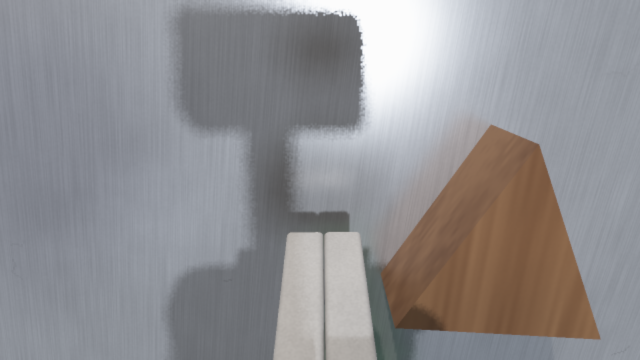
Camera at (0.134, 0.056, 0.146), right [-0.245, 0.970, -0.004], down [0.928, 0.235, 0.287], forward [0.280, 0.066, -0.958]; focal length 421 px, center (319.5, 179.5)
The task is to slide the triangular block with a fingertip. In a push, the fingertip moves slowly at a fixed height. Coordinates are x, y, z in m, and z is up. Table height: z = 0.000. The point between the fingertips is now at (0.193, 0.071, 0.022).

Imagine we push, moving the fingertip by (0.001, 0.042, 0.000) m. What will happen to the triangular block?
It slides, and turns counterclockwise by about 35° (seen from above).

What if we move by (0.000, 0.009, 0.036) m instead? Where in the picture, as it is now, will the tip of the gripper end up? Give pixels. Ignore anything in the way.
(361, 326)

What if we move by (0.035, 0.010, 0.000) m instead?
(325, 344)

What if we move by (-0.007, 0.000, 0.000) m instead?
(329, 230)

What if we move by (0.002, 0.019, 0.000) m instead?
(379, 268)
